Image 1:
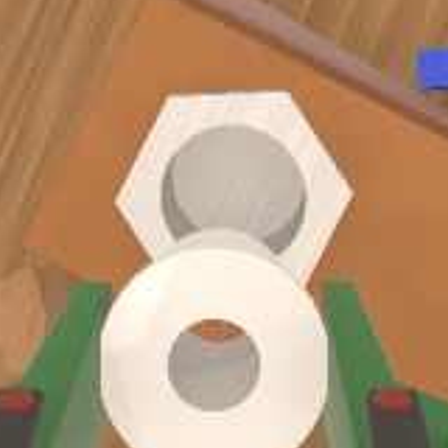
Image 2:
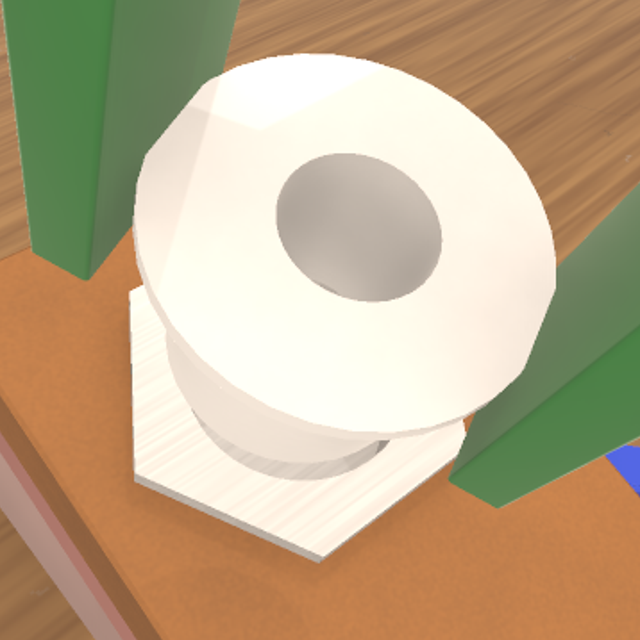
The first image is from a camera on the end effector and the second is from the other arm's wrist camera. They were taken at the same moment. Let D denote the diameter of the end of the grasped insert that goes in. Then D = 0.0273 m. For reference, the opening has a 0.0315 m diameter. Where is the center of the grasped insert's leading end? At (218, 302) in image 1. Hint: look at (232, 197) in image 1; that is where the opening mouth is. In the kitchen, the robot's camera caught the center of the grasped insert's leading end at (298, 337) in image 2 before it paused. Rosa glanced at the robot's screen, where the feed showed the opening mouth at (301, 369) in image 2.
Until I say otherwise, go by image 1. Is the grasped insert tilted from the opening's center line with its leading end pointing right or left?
Left
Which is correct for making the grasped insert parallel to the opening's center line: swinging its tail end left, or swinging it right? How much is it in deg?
3.6 degrees left
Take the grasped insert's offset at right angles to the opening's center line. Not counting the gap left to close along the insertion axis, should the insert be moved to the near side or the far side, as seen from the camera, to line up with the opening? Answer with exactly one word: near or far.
near
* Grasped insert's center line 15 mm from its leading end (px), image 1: (215, 339)
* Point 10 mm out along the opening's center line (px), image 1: (229, 212)
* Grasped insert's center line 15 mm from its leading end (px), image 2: (334, 272)
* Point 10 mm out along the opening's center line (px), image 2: (314, 338)
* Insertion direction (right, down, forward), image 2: [-0.29, 0.50, 0.82]
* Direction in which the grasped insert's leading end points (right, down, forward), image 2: [-0.34, 0.46, 0.82]
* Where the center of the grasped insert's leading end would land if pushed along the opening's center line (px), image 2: (261, 433)
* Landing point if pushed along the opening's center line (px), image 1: (231, 247)
